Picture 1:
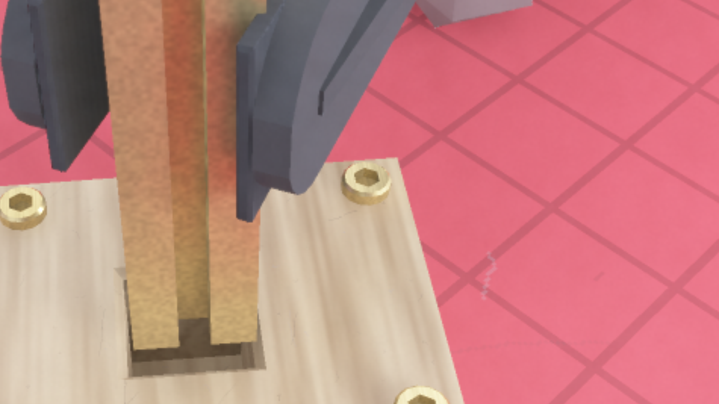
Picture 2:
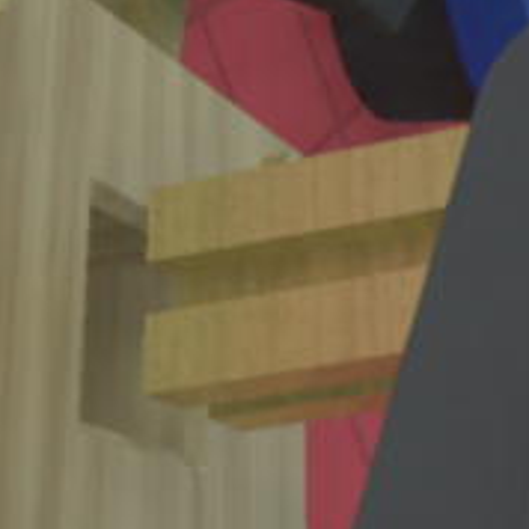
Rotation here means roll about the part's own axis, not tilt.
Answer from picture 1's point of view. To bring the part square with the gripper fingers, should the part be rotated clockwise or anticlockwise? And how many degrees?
27° clockwise
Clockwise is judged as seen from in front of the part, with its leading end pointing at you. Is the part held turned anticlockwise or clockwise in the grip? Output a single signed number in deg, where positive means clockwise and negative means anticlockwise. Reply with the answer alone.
27
